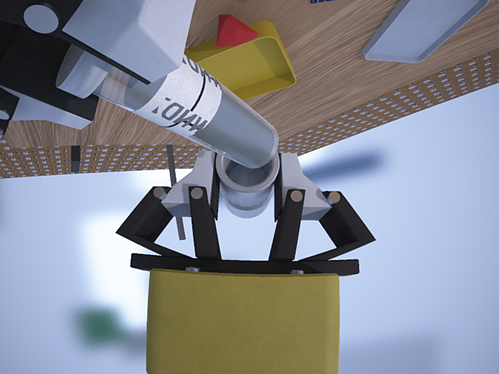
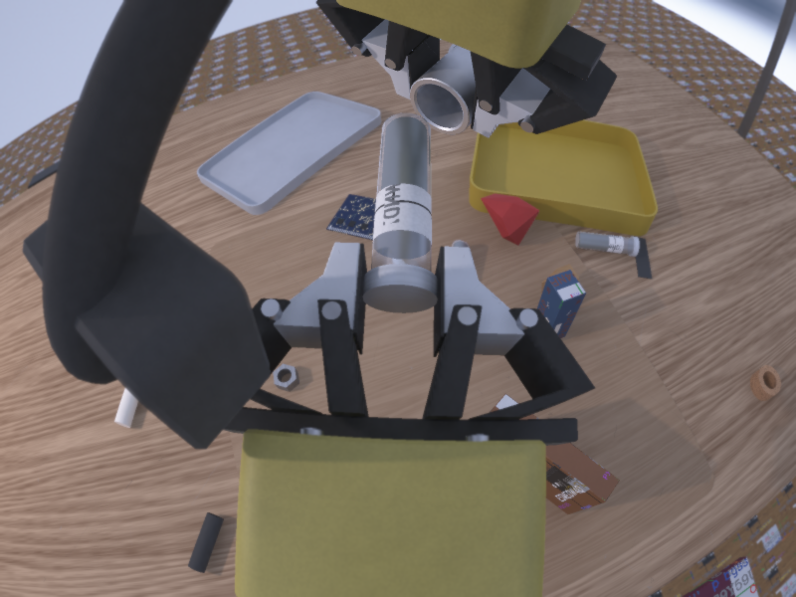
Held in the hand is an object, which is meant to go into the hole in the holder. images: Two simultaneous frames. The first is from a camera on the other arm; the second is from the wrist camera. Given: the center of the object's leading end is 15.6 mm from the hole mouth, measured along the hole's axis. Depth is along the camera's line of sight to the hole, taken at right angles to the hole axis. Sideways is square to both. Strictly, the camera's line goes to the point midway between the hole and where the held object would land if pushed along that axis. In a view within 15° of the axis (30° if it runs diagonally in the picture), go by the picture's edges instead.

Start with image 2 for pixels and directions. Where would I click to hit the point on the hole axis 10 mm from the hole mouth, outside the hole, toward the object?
[423, 123]

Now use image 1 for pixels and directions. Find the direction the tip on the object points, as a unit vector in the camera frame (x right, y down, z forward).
[0.52, 0.20, 0.83]

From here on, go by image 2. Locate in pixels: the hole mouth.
[438, 107]

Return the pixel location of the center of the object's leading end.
[406, 128]

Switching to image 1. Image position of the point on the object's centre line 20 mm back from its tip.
[222, 122]

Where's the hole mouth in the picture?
[247, 161]

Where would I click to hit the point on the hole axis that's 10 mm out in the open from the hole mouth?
[247, 151]

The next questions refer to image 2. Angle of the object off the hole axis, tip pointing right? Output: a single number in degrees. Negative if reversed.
-28

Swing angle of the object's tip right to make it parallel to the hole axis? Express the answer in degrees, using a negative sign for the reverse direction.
28

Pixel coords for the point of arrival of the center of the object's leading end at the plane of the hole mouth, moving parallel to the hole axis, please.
[430, 104]

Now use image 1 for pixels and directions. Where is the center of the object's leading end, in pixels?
[257, 145]

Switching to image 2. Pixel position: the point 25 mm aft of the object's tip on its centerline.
[404, 184]

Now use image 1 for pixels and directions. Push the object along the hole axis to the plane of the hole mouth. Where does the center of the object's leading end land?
[256, 161]

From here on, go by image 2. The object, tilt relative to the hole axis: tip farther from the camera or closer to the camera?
farther
